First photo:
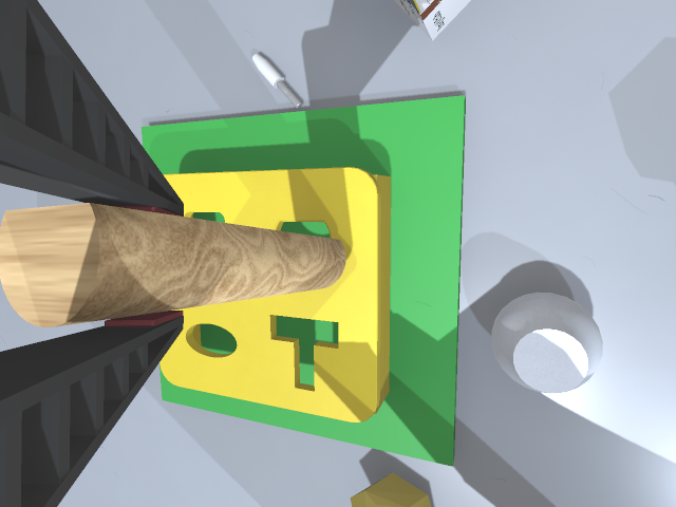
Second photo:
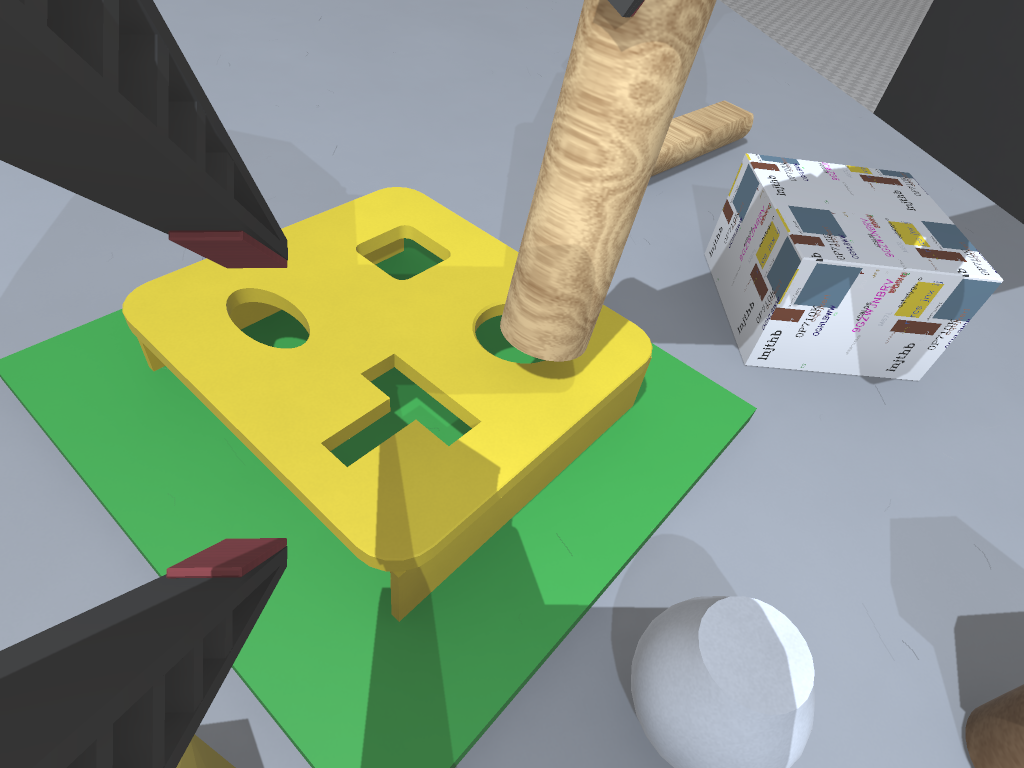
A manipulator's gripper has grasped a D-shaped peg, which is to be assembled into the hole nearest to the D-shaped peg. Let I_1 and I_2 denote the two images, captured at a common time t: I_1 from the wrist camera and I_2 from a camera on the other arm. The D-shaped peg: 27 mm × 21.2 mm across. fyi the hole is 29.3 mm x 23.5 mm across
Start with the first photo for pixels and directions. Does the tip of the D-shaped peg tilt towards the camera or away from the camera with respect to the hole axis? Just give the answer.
Away
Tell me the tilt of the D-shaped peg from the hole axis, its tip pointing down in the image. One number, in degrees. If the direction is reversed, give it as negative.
8.8
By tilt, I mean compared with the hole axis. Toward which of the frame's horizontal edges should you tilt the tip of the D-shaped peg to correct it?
Toward the top edge
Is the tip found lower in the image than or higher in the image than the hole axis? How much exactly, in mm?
Lower, 9.5 mm
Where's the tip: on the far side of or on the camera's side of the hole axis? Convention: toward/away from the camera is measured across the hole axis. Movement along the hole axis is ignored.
Camera's side
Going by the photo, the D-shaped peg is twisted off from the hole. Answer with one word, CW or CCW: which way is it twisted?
CCW
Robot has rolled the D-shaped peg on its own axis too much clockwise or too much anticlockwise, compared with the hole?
anticlockwise
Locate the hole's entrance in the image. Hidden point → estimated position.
[301, 240]
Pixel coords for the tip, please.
[316, 258]
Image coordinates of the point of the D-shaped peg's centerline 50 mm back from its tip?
[253, 256]
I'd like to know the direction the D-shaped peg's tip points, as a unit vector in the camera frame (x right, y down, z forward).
[0.38, 0.02, 0.92]
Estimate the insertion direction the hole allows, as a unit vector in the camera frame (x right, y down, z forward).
[0.38, -0.14, 0.91]
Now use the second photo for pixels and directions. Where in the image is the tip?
[544, 333]
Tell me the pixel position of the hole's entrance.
[519, 330]
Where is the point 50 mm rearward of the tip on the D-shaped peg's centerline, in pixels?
[594, 173]
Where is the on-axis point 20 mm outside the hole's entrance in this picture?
[528, 280]
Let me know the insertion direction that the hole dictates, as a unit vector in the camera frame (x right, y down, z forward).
[-0.12, 0.69, 0.72]
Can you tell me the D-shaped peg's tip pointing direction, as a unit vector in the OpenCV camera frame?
[-0.22, 0.76, 0.61]
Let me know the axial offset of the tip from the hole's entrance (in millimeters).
11.0 mm
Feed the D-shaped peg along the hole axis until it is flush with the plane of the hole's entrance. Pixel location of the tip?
[538, 359]
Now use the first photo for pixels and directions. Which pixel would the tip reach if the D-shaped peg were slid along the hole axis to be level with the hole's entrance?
[326, 254]
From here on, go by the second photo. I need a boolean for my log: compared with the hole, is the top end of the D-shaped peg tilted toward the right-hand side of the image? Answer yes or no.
yes
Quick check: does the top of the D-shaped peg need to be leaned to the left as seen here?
Yes.
